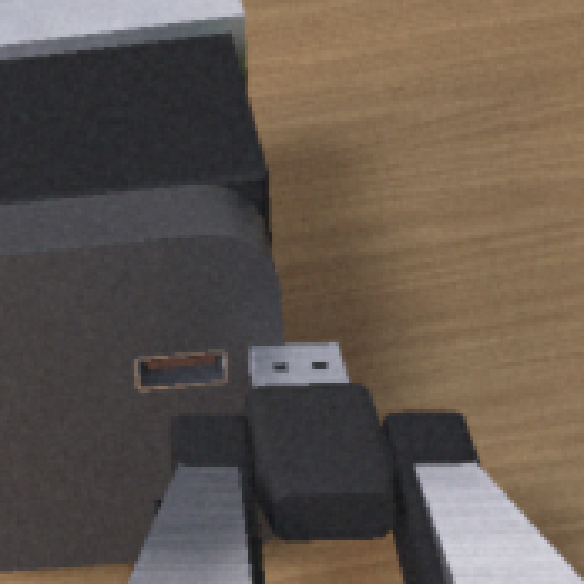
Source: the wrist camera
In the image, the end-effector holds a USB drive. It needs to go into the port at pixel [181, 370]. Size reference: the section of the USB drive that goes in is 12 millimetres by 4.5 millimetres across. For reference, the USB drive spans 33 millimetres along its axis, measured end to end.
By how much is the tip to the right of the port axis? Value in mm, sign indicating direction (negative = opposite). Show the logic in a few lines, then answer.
Tip at [293, 357], port at [181, 370]
Gap along the axis ≈ 0.2 mm
Pushed straight in, it lands at [293, 356]
Its miss has a component of 112.9 px to the right
Scale that way ≈ 7.19 px/mm
Offset = 112.9 / 7.19 = 15.7 mm
Final answer: 15.7
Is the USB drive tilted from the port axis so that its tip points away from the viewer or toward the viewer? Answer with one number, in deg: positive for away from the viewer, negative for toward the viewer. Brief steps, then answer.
If it were straight, the USB drive would be seen about 35° from end-on
It's seen about 35° from end-on
Its tail end leans 35 - 35 = 0°
Final answer: 0
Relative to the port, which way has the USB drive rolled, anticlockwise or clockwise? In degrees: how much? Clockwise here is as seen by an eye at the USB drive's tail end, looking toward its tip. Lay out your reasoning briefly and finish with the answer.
Across its tip, its midline runs from [250, 358] to [337, 355]
Matched to the port, that would run from [250, 361] to [337, 352]
So it's rolled about 4° clockwise
Final answer: 4° clockwise
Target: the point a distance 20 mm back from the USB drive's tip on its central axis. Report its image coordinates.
[315, 445]
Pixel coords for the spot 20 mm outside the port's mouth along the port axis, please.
[189, 460]
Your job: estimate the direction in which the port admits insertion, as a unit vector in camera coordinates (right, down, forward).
[0.04, -0.53, 0.85]
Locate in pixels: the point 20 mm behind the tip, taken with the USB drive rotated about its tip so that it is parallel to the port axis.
[314, 446]
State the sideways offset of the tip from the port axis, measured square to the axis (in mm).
15.7
